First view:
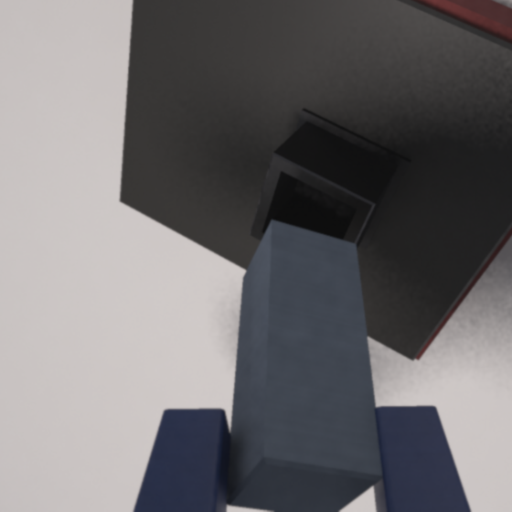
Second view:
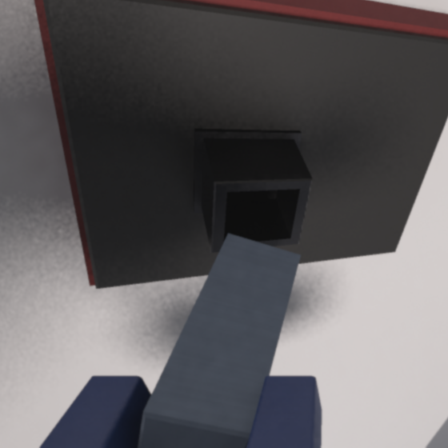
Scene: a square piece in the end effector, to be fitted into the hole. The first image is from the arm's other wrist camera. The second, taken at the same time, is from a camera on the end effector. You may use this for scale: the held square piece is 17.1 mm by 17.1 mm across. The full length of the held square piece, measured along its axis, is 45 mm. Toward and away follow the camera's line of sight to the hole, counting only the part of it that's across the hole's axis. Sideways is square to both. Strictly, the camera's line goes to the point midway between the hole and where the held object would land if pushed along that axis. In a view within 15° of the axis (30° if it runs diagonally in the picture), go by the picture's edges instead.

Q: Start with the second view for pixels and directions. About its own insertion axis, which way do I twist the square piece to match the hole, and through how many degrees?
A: Counterclockwise, through 7 degrees.
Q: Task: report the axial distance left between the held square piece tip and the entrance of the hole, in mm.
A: 15.2
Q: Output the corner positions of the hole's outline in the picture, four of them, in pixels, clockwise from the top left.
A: (227, 191), (300, 188), (290, 238), (223, 244)
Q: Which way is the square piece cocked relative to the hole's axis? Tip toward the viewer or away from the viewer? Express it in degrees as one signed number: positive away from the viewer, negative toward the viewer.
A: 10
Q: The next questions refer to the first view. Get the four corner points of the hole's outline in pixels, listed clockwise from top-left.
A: (280, 170), (357, 209), (329, 268), (261, 232)
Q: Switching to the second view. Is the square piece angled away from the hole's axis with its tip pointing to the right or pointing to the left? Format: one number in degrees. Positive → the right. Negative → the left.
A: 24
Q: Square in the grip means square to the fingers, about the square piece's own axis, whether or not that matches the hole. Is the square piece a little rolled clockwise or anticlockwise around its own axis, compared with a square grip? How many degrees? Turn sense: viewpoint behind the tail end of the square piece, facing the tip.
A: 23° clockwise
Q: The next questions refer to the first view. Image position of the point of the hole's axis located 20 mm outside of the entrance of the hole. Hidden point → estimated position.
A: (266, 272)
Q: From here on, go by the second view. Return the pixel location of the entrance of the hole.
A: (261, 217)
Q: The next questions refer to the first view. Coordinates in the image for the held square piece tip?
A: (297, 259)
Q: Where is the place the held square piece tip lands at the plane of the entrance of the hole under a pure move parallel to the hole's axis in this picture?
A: (325, 220)
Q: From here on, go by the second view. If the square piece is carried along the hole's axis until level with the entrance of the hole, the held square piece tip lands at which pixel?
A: (245, 225)
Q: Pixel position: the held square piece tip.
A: (257, 267)
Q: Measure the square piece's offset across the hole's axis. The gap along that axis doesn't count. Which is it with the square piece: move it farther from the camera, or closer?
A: Move it closer to the camera, 1.4 mm.
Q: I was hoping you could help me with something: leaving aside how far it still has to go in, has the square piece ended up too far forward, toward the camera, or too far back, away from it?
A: back
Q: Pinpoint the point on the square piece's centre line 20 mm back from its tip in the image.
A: (234, 332)
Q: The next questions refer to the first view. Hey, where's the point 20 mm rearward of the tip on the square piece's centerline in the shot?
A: (298, 344)
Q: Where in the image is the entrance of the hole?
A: (306, 221)
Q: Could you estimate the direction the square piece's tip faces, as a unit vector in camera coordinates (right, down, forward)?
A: [-0.01, -0.72, 0.70]
